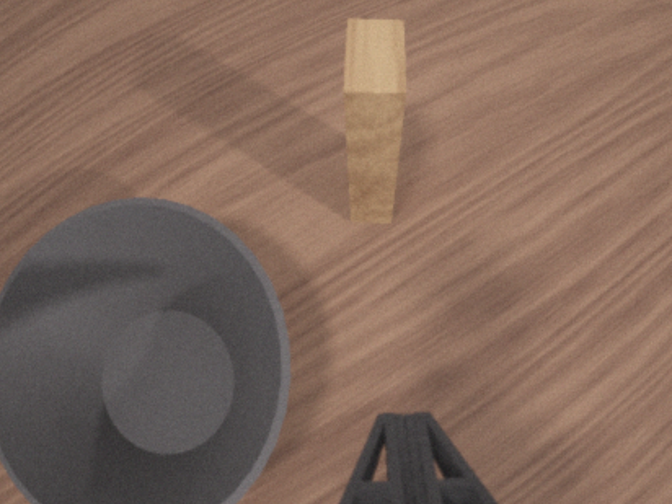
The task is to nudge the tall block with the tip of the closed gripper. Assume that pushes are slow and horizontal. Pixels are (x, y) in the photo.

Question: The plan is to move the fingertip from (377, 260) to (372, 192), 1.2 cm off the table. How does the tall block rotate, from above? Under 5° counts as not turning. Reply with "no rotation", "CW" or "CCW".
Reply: no rotation
